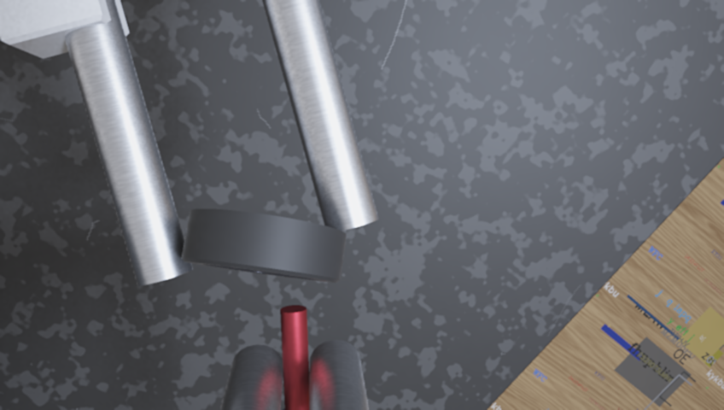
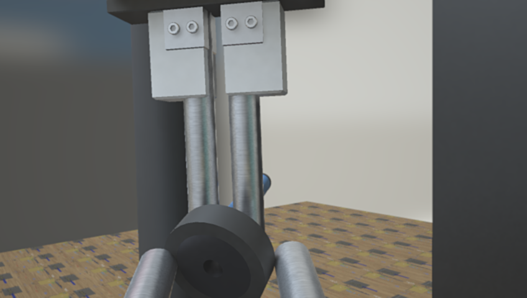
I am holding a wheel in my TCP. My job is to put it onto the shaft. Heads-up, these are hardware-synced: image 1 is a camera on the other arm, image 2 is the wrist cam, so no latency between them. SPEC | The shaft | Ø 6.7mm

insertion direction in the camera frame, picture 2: [0.17, -0.16, 0.97]

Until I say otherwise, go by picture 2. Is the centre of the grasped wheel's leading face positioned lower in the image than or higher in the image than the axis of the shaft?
higher

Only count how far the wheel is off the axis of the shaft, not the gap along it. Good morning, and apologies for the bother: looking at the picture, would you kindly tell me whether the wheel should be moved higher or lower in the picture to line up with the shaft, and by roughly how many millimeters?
Lower, by 2.6 mm

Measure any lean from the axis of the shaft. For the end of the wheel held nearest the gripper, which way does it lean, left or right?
left
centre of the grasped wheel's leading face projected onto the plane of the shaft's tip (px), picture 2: [233, 237]
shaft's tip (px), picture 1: [293, 308]
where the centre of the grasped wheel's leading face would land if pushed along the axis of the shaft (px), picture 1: [263, 313]

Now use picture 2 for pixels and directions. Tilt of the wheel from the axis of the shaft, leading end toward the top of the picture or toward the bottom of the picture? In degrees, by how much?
up, 16 deg

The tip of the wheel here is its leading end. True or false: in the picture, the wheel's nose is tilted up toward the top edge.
True
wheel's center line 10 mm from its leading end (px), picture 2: [215, 264]
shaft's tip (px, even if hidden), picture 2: [216, 242]
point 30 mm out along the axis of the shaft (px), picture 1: [288, 189]
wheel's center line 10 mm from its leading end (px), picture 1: [268, 232]
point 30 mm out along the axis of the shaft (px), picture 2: [190, 276]
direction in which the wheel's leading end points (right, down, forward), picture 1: [-0.13, 0.98, -0.15]
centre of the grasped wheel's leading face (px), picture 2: [226, 247]
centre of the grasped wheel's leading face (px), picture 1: [261, 272]
